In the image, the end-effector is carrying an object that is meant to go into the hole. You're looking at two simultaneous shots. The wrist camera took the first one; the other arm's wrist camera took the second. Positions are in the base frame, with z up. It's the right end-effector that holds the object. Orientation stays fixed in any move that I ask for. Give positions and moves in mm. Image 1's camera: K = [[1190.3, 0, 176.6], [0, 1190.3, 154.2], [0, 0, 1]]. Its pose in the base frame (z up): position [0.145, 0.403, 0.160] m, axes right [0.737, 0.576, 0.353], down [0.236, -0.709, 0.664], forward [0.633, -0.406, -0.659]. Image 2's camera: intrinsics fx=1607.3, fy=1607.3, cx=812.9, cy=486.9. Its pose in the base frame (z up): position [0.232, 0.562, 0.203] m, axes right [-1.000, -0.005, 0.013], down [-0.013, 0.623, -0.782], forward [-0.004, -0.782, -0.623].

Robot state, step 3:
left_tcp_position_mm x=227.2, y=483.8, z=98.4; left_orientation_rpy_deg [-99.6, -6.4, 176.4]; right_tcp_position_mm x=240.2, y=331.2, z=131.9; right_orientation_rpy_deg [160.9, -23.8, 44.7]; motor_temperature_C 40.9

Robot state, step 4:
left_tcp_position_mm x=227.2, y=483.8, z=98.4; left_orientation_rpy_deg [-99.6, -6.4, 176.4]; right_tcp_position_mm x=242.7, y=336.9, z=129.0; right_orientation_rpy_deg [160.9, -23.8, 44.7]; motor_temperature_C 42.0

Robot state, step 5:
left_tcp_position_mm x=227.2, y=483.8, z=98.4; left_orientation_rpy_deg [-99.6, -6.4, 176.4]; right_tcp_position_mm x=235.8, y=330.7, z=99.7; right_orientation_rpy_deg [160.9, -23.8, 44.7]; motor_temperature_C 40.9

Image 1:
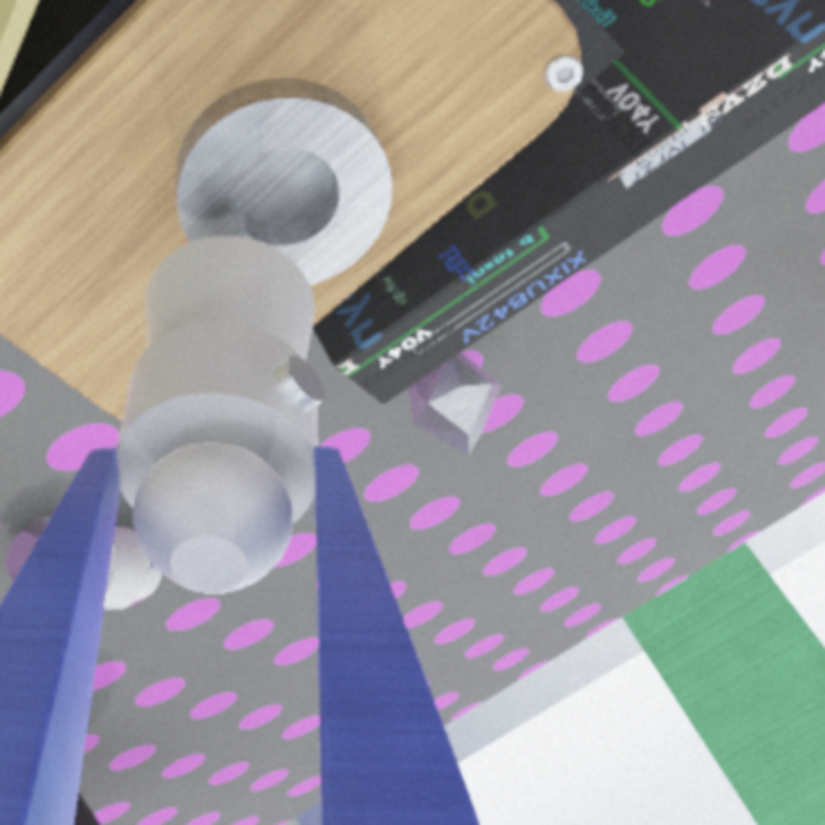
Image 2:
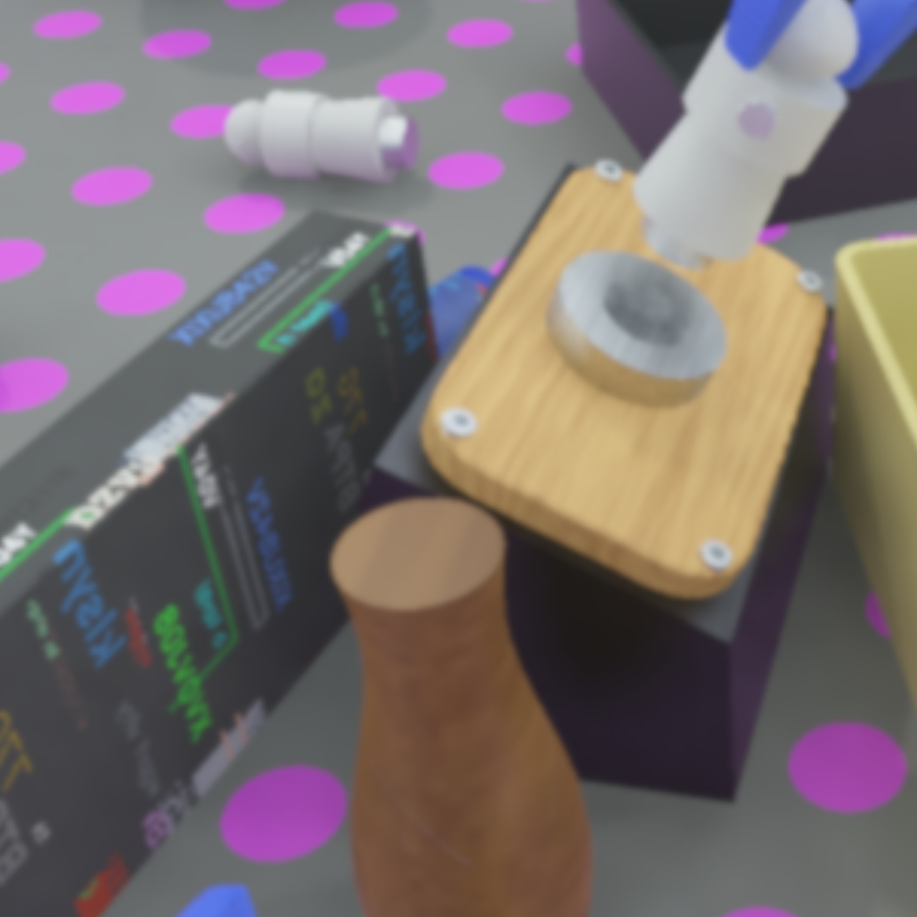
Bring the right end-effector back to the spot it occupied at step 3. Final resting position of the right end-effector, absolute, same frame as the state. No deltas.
x=240.2, y=331.2, z=131.9
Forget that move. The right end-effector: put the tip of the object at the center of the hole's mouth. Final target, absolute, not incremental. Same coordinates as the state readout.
x=240.1, y=341.7, z=93.4
